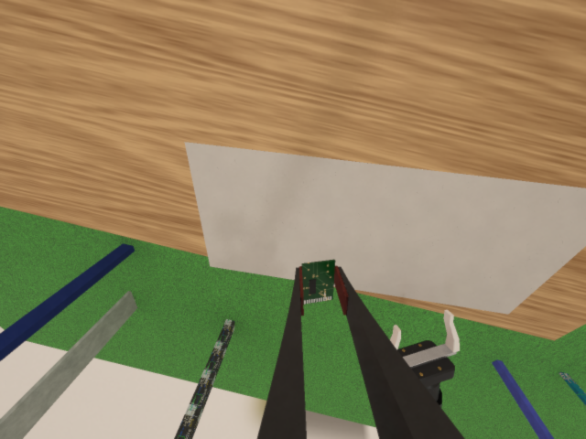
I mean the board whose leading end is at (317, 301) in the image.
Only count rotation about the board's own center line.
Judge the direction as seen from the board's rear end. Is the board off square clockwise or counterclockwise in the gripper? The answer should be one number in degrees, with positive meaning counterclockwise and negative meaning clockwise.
11
